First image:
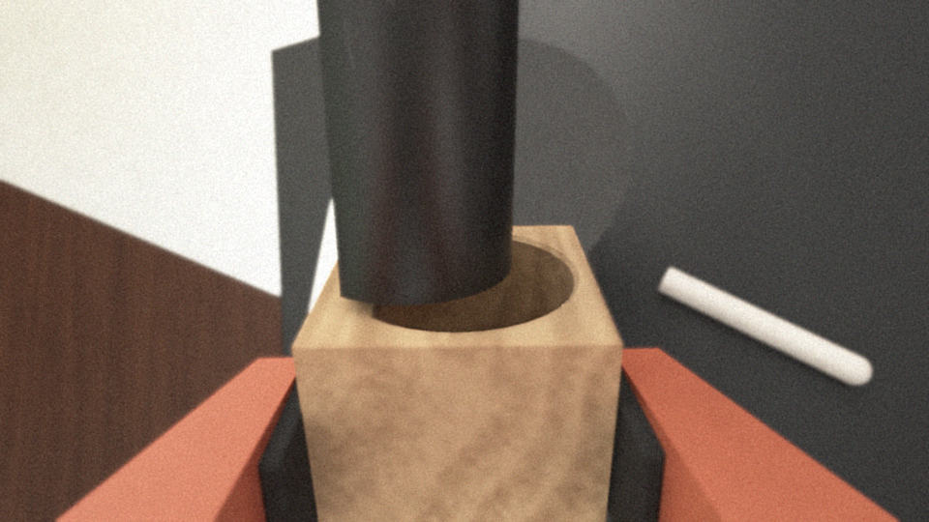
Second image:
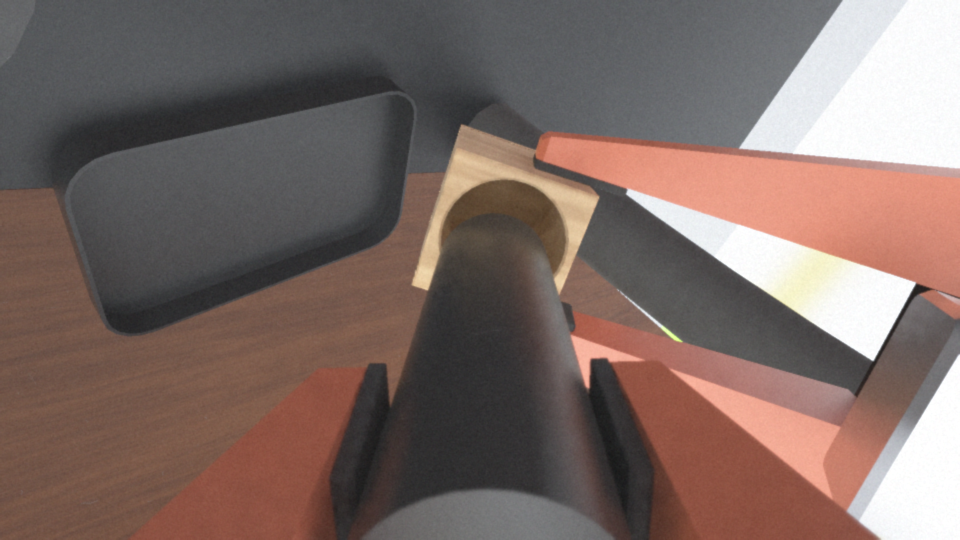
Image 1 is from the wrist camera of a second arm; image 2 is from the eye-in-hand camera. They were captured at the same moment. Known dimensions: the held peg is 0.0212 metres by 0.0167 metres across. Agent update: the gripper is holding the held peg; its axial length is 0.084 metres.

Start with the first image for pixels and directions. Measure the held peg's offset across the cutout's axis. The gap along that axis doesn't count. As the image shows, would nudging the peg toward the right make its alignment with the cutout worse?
No
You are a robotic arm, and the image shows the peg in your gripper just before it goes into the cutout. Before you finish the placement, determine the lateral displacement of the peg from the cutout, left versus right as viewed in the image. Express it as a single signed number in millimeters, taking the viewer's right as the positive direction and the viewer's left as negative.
-5 mm
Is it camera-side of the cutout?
No.
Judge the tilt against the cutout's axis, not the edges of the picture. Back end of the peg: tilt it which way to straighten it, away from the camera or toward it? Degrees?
Toward the camera, 2°
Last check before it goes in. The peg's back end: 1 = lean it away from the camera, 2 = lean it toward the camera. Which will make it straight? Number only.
2
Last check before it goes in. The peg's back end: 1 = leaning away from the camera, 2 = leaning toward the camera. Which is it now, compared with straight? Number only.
1
